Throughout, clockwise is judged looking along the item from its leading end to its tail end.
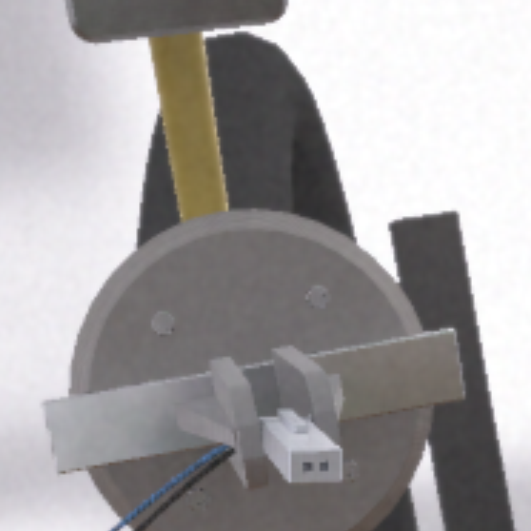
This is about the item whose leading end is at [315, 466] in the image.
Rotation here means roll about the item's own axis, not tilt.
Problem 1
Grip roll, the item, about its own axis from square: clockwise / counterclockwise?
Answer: Clockwise
